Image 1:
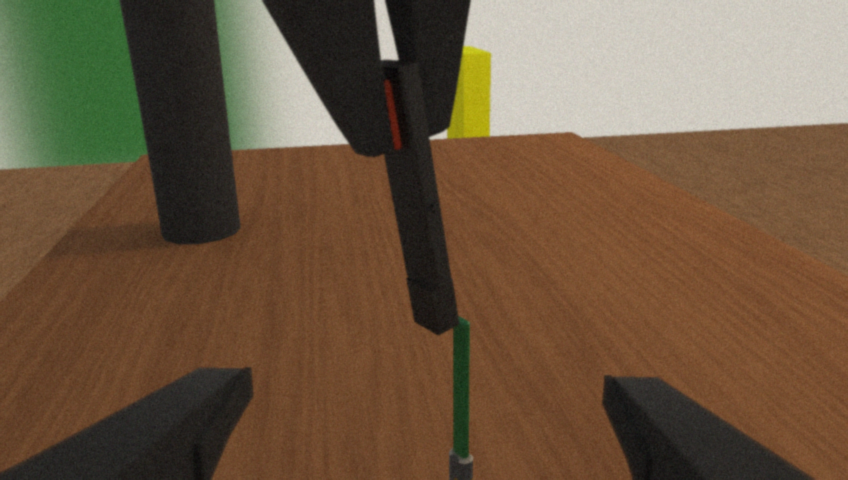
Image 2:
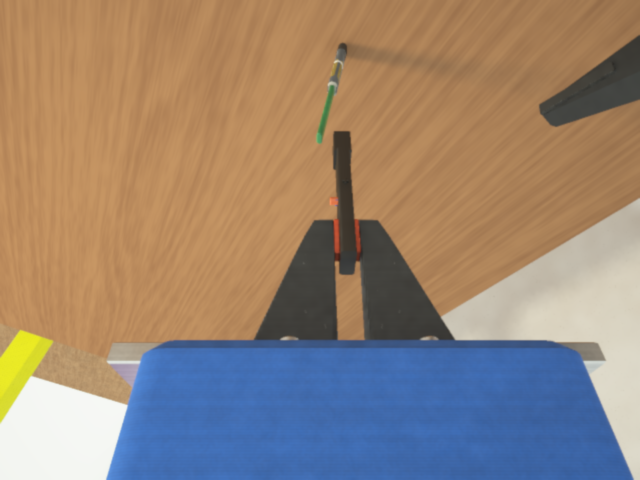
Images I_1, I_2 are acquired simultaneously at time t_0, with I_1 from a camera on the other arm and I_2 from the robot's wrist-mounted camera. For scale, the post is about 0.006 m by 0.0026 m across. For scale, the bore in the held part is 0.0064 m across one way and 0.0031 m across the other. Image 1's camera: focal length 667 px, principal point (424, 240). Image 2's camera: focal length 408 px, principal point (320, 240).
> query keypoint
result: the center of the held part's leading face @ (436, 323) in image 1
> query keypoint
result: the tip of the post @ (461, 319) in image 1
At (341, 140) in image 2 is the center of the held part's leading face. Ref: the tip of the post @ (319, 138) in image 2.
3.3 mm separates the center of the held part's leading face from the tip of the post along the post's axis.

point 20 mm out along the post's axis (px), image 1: (461, 252)
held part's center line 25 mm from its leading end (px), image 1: (422, 238)
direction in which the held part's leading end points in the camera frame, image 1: [0.16, 0.90, 0.41]
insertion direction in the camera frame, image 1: [0.02, 0.94, 0.35]
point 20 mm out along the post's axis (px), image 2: (312, 165)
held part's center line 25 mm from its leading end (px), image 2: (343, 178)
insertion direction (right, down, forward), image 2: [0.15, -0.74, 0.65]
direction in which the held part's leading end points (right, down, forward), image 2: [0.00, -0.77, 0.64]
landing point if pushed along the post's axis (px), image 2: (342, 136)
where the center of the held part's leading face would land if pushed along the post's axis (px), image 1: (436, 334)
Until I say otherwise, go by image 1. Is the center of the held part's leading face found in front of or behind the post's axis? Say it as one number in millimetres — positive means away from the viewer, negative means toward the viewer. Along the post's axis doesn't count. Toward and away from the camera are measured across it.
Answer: -9
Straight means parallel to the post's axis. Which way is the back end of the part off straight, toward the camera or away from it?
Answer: Toward the camera, by 4°.
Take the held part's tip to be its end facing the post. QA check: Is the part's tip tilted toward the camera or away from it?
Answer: The tip is tilted 4° away from the camera.
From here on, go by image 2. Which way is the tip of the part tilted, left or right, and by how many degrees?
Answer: Left, 9 degrees
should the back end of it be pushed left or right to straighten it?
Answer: left
